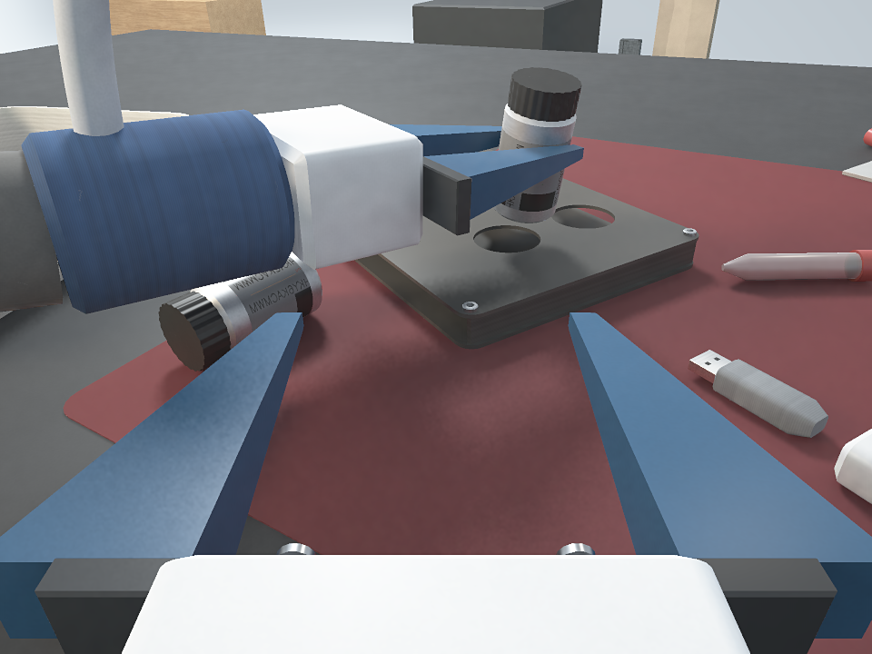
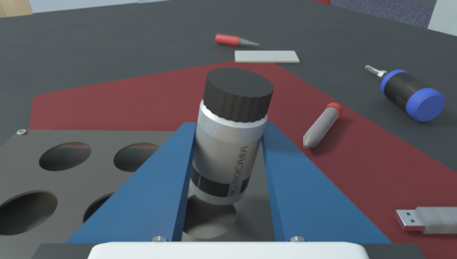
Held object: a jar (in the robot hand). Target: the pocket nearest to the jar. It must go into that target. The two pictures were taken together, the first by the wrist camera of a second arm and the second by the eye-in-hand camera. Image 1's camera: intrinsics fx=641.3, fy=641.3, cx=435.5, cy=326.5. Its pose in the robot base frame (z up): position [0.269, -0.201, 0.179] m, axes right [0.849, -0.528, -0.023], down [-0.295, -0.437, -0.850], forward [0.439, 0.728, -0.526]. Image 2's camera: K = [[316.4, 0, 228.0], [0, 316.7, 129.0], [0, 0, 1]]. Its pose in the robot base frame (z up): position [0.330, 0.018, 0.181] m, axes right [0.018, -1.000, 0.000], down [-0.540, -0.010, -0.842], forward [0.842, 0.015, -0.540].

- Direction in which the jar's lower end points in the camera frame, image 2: [-0.18, 0.83, 0.53]
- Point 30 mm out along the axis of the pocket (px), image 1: (509, 179)

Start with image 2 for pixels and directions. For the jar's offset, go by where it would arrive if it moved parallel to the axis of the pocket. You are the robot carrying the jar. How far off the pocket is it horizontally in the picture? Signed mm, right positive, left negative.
+6.5 mm

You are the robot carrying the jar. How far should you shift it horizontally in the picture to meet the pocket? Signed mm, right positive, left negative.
-6.5 mm
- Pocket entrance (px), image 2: (206, 213)

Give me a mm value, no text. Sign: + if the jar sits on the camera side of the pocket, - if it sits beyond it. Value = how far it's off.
-3.3

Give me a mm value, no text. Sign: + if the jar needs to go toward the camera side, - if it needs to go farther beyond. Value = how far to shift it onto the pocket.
3.3

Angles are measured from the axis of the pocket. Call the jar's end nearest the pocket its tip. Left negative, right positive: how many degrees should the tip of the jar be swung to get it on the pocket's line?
10°

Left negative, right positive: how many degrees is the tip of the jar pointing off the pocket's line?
-10°
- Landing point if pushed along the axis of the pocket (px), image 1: (520, 240)
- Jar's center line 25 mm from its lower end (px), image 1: (531, 160)
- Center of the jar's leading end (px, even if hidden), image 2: (217, 186)
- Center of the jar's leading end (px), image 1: (522, 208)
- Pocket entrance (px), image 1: (506, 238)
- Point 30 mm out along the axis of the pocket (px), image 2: (204, 171)
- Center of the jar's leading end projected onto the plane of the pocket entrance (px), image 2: (217, 208)
